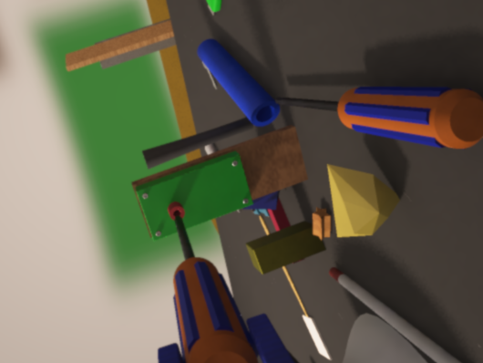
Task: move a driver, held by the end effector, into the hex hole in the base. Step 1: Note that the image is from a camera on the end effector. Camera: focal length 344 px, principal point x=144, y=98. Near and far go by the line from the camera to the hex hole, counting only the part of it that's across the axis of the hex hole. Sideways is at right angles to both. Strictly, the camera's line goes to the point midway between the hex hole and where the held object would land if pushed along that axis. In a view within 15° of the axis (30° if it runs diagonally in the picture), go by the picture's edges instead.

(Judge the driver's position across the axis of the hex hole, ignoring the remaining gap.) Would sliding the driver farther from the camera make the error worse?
No
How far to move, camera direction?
3.1 mm away from the camera.
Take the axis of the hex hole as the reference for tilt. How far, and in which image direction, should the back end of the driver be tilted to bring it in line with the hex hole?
2° to the right
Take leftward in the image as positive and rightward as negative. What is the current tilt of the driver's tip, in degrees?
-2°
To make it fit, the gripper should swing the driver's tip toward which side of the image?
Left
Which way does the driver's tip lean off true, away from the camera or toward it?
Away
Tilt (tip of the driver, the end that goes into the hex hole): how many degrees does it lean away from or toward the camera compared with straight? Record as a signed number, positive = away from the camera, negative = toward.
12°
